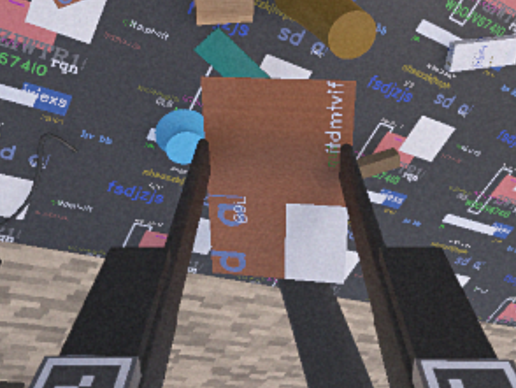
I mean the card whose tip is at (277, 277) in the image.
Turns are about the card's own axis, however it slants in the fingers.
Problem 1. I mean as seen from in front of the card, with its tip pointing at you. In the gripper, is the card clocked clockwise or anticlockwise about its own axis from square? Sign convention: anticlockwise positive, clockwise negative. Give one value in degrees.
6
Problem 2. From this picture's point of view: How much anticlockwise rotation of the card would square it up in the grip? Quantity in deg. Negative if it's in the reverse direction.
6
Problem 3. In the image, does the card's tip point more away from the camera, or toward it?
Away
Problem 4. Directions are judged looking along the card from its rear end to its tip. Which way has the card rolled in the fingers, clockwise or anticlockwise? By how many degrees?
6° clockwise
